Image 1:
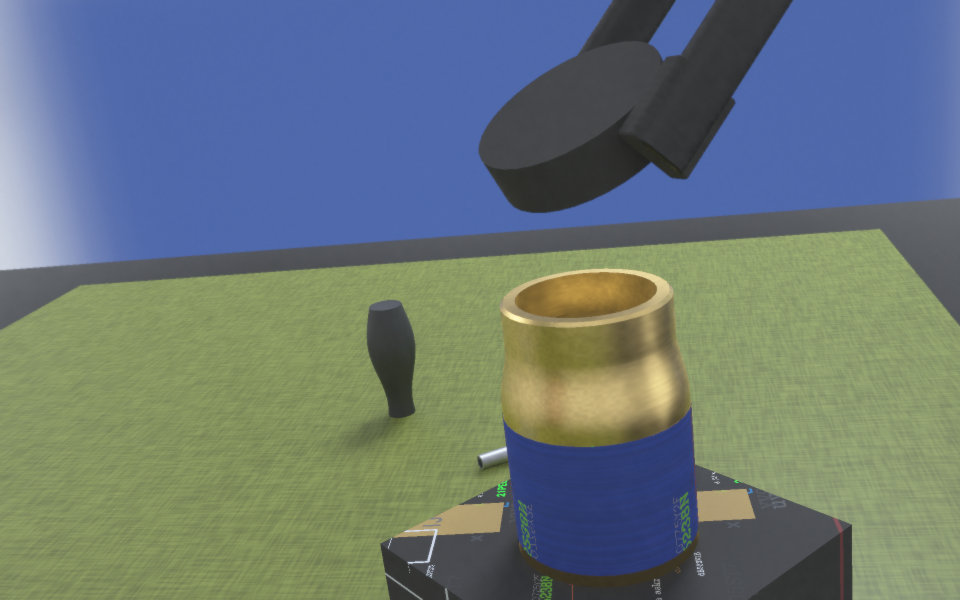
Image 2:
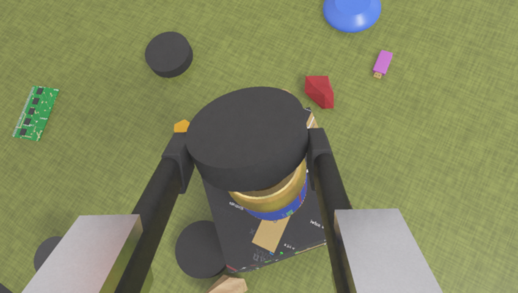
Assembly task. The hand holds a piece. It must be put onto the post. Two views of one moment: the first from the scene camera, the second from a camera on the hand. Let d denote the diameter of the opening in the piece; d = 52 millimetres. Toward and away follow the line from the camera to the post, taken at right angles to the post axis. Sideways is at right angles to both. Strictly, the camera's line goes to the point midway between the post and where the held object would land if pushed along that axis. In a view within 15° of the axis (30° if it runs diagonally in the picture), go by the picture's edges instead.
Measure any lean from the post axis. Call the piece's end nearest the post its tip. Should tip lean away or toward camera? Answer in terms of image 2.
away

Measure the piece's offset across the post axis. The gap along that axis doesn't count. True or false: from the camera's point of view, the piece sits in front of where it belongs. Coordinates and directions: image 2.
True

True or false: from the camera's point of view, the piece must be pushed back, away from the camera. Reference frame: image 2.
True
